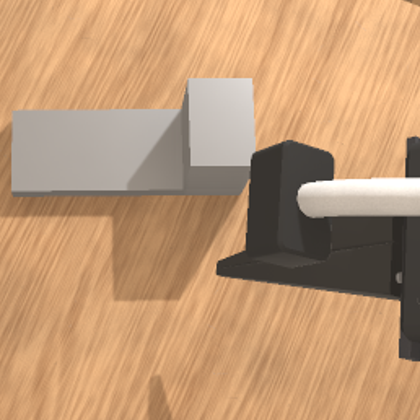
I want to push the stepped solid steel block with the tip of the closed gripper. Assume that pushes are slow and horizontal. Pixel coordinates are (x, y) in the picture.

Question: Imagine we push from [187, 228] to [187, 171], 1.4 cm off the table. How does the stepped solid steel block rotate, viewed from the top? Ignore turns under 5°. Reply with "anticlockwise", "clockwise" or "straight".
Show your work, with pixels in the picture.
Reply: In the picture, it goes mostly up.
The center of mass is at [169, 144]. Projected to the push's height, it's at [168, 148].
The push's line passes right of the center of mass.
Pushing up, right of the center of mass, turns it counterclockwise.
Answer: anticlockwise
